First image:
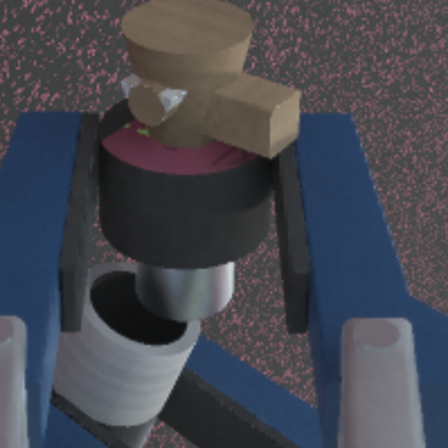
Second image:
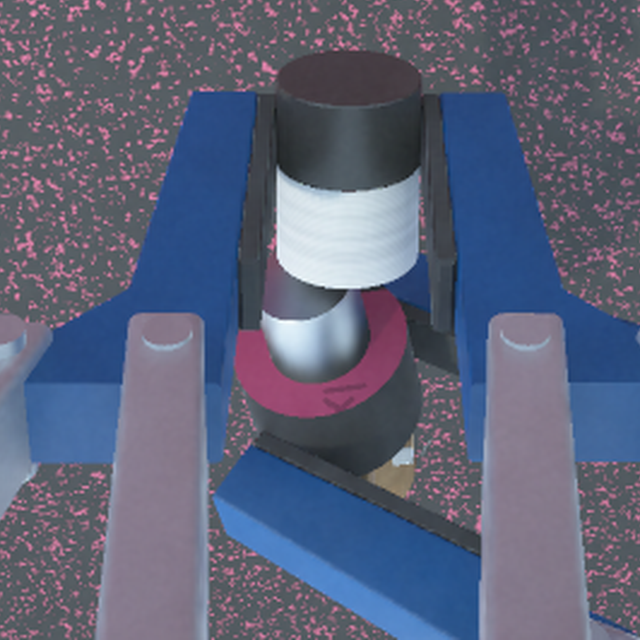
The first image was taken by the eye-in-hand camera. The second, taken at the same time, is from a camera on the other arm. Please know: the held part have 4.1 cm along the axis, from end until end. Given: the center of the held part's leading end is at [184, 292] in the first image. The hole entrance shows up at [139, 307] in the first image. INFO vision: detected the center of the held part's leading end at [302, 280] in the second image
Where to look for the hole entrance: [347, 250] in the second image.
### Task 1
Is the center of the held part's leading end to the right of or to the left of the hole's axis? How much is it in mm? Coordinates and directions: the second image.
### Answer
Left, 5.7 mm

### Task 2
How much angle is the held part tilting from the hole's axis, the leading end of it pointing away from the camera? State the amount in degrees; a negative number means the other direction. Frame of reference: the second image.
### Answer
-19

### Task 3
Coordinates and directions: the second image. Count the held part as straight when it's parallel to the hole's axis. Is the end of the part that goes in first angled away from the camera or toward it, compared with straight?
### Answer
toward

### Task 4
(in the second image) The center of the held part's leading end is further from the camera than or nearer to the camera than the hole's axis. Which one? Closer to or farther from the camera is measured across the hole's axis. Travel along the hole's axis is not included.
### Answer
Nearer

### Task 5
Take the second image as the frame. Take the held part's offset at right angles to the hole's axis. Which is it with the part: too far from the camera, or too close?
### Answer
Too close to the camera, 2.9 mm.

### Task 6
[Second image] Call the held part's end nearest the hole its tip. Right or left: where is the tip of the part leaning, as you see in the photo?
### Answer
left

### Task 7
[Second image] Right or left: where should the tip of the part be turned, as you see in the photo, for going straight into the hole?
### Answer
right
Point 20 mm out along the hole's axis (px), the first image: [193, 194]
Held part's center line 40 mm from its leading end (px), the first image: [187, 32]
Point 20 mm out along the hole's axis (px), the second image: [346, 386]
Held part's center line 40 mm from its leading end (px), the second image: [356, 464]
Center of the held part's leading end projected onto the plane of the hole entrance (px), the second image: [302, 262]
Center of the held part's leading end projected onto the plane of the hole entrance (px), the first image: [177, 305]
